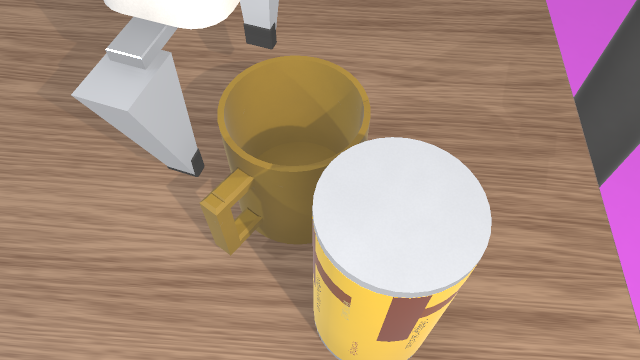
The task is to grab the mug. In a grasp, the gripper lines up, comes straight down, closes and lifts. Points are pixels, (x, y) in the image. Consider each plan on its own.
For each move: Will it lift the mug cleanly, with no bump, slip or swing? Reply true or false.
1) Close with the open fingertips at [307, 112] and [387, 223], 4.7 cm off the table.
false
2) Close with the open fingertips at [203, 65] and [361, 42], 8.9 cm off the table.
false
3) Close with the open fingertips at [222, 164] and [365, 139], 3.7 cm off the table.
true
